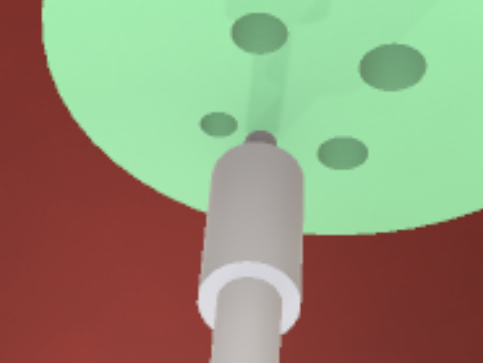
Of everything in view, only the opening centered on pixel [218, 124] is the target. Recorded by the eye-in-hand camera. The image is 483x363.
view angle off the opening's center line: 50°
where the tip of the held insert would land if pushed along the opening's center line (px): x=260, y=139
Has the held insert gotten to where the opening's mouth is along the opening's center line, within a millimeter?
yes
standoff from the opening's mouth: 1 mm
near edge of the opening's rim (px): x=218, y=112
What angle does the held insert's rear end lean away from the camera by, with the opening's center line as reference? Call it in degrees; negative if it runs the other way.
-18
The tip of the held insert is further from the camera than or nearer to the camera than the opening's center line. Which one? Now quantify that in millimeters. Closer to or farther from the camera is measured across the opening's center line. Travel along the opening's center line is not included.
3 mm further
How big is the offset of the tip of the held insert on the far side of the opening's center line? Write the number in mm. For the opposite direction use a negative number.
3
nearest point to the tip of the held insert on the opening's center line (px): x=218, y=129
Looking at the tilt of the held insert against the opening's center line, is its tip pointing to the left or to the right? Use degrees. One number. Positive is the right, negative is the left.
2
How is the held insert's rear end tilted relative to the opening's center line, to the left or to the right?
left
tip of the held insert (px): x=260, y=143
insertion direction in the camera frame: [0.00, -0.90, 0.43]
